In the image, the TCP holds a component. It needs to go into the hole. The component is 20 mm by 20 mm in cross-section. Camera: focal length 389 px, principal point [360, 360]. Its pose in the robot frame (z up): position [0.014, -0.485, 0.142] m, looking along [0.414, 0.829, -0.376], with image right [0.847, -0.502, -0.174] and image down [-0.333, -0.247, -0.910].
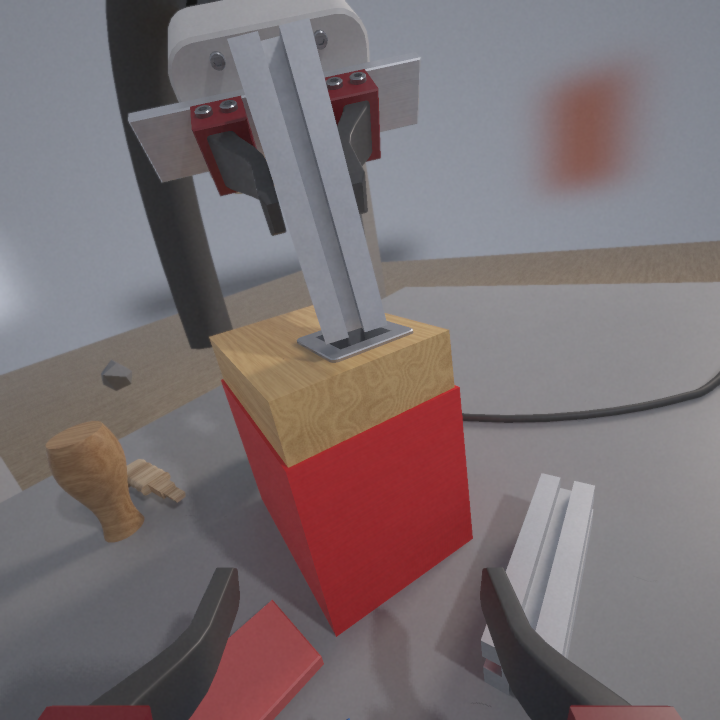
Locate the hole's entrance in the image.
[352, 334]
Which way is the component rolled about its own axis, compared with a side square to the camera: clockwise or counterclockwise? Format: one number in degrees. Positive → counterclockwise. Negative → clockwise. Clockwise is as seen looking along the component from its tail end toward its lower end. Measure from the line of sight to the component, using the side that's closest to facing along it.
4.4
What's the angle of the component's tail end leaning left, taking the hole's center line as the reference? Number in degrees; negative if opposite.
5.1
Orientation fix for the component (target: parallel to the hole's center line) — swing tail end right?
Yes
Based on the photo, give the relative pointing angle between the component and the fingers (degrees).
54.7°
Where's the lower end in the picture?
[351, 326]
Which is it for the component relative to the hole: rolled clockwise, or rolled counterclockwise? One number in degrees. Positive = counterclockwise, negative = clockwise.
-20.3
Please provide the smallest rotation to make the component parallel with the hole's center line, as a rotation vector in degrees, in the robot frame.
[3, 4, 0]
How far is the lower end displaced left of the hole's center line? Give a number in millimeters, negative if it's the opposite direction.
-0.4
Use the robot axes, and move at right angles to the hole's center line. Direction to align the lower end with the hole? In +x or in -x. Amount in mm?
+x, 4.7 mm
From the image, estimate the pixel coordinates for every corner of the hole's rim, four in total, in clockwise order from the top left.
[315, 337], [361, 321], [391, 330], [340, 349]
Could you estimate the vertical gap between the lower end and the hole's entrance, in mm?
6.3 mm
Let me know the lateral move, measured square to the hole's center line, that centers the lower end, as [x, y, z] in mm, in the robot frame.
[4.7, 10.4, 0.0]
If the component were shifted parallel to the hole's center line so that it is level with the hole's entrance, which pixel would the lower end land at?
[355, 344]
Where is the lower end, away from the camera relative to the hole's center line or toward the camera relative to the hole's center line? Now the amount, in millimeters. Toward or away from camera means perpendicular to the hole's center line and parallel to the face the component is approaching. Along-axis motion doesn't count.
Toward, 11.4 mm
